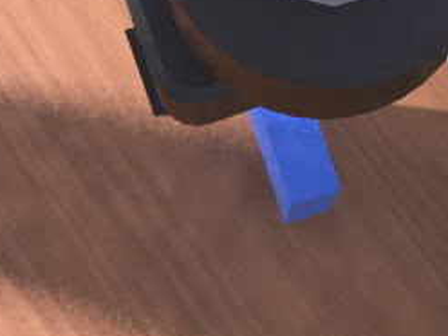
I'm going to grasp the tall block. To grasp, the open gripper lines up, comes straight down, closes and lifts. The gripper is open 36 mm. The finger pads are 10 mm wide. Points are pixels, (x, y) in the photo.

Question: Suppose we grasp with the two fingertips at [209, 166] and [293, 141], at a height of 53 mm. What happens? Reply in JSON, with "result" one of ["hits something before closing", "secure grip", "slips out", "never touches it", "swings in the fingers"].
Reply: {"result": "hits something before closing"}
